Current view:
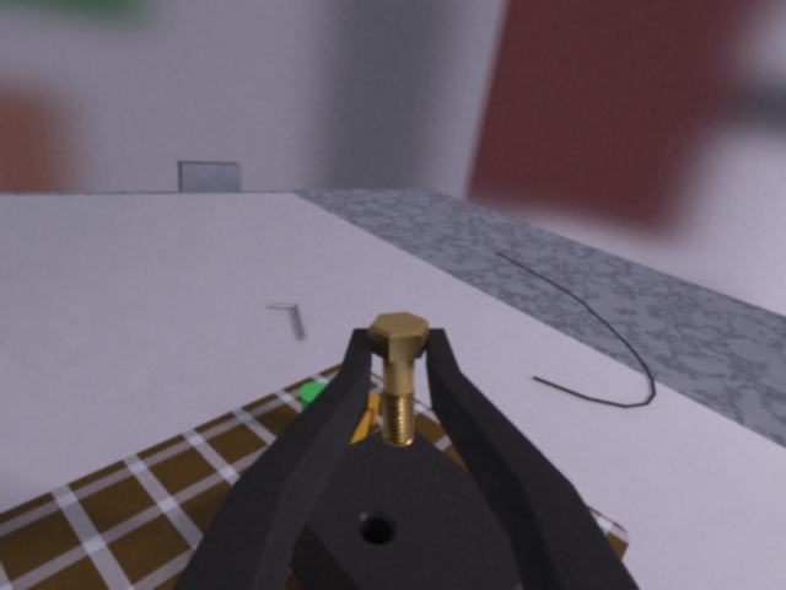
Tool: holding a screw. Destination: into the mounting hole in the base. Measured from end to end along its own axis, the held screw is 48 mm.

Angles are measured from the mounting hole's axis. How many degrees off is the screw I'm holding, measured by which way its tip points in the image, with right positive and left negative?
9°
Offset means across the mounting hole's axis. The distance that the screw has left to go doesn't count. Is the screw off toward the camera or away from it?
away
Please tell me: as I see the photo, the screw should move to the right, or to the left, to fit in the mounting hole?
To the left
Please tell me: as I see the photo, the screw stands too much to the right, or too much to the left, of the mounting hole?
Too much to the right
